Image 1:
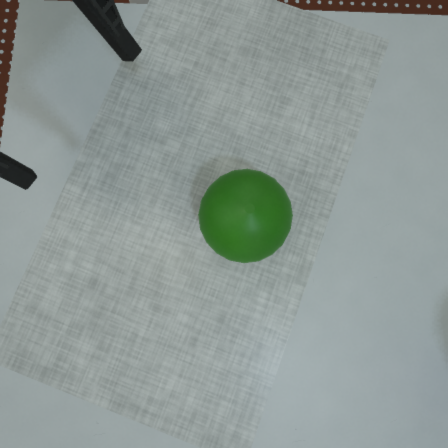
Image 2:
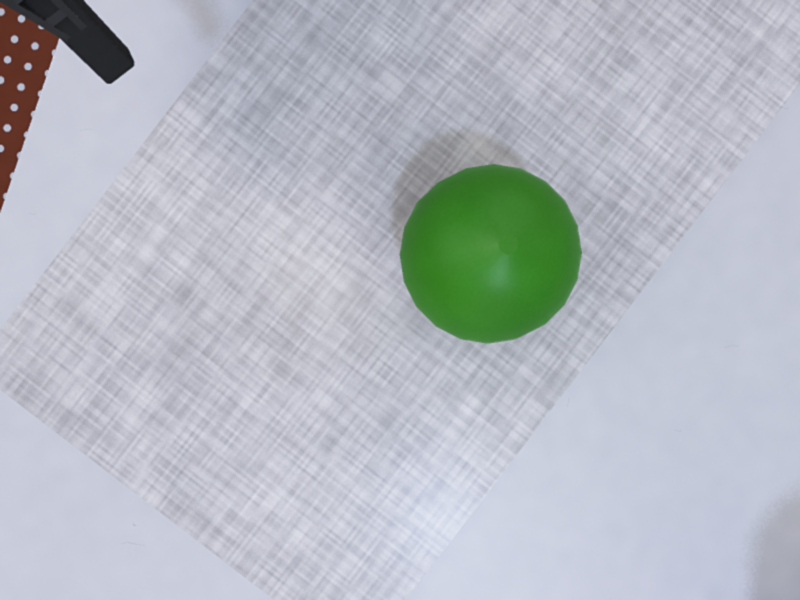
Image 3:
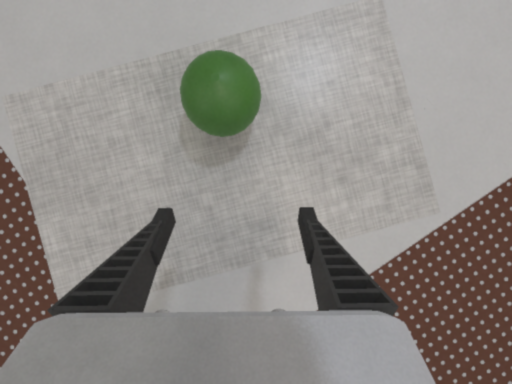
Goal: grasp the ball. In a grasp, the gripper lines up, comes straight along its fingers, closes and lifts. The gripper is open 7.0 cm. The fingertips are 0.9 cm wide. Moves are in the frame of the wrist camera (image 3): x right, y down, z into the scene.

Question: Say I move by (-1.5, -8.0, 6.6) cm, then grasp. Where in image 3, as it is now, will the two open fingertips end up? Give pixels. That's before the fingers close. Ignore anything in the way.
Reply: (183, 112) and (266, 112)

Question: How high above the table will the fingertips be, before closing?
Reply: 2.6 cm

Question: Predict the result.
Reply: It's held firmly, and lifts cleanly.

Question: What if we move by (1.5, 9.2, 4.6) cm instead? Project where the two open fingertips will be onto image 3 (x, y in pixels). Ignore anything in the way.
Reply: (214, 330) and (306, 329)

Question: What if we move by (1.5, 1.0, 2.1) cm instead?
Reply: (208, 227) and (314, 226)

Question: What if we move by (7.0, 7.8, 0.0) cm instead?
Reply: (297, 352) and (420, 350)

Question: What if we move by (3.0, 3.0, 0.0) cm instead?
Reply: (227, 267) and (350, 266)
